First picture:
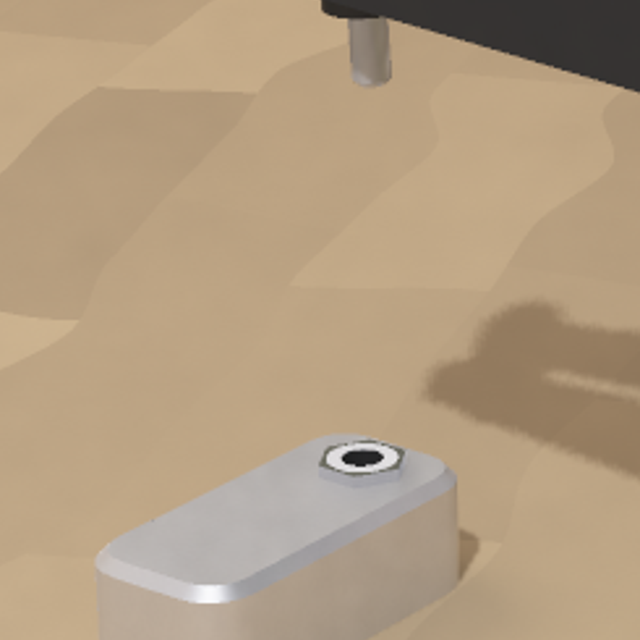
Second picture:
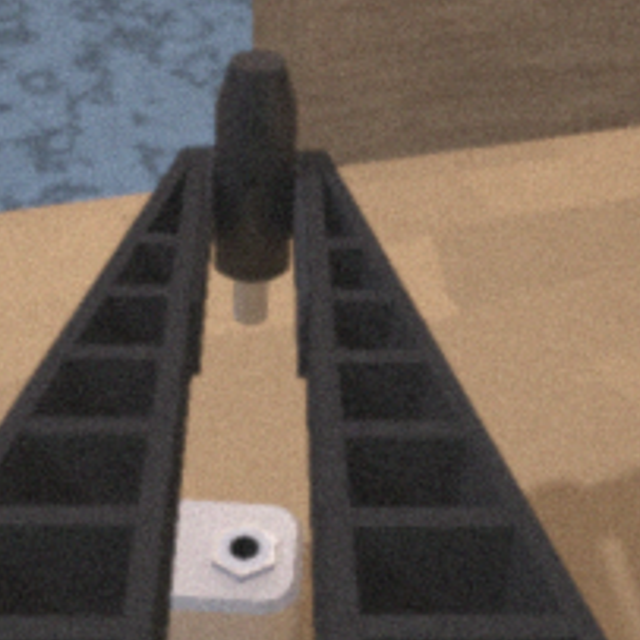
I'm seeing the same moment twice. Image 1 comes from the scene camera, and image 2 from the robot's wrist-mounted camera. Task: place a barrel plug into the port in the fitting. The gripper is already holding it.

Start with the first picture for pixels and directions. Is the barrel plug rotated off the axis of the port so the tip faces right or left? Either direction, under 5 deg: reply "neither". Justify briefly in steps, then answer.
Tip at [372, 83]
10 mm back along its center line: [367, 13]
If it were straight, that would be at [371, 14]
The difference has a component of 3.8 px left
At about 7.4 px/mm, that's 3.8 / 7.4 = 0.5 mm
Its top leans asin(0.5 / 10) = 3° that way, so its tip points right
Answer: neither
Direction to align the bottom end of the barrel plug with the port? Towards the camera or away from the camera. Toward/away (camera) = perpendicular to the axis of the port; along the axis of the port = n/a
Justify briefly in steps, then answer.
The first picture: tip at [372, 83], port at [362, 458]
The second picture: tip at [250, 319], port at [244, 547]
Let g be the gap along the axis, d the offset away from the first picture's camera, and s the offset to the right in the first picture
s ≈ 2.5 mm
In the first picture it looks 51.1 mm out along the axis: 0.91 g + 0.4 d = 51.1
In the second picture it looks -0.1 mm across the axis (right is positive): 0.81 d + 0.59 s = -0.1
Solving: g = 57.0 mm, d = -1.9 mm
Answer: away
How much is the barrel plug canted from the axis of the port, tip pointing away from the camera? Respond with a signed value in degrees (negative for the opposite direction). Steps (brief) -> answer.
If it were straight, the barrel plug would be seen about 71° from end-on
It's seen about 73° from end-on
Its top leans 73 - 71 = 2° away from the camera, so its tip points towards the camera
Answer: -2
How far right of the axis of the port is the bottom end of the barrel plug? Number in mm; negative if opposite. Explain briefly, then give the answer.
Tip at [372, 83], port at [362, 458]
Gap along the axis ≈ 56.8 mm
Pushed straight in, it lands at [380, 463]
Its miss has a component of 18.1 px right
Scale that way ≈ 7.13 px/mm
Offset = 18.1 / 7.13 = 2.5 mm
Answer: 2.5
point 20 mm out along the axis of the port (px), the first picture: [359, 327]
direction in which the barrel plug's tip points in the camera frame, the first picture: [0.02, 0.95, 0.32]
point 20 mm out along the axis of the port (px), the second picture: [246, 470]
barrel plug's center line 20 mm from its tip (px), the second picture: [253, 211]
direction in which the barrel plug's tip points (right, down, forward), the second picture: [-0.07, 0.88, 0.47]
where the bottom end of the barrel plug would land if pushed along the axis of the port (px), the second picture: [243, 561]
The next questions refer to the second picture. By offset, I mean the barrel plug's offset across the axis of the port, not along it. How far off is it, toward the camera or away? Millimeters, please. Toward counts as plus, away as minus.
+3.2 mm
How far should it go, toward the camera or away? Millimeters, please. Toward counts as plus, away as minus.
-3.2 mm
